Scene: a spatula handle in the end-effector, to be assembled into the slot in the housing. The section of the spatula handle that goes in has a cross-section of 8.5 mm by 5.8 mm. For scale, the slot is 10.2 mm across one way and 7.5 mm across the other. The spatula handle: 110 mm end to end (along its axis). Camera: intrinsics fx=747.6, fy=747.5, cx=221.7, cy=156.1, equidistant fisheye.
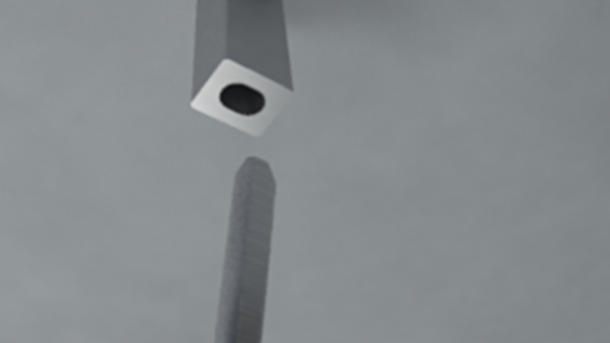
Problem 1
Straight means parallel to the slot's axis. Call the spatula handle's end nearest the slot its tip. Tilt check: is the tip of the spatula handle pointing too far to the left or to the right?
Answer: right
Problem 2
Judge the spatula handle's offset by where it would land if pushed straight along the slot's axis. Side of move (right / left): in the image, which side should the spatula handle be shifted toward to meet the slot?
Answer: Left
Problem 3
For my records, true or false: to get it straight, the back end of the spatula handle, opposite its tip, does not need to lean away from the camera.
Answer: True
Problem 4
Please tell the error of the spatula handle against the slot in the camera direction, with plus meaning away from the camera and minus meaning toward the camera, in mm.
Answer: +1.6 mm
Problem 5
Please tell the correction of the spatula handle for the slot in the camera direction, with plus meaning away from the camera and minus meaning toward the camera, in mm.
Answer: -1.6 mm
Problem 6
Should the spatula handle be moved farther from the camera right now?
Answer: No
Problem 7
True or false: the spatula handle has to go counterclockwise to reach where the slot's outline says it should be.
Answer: True.
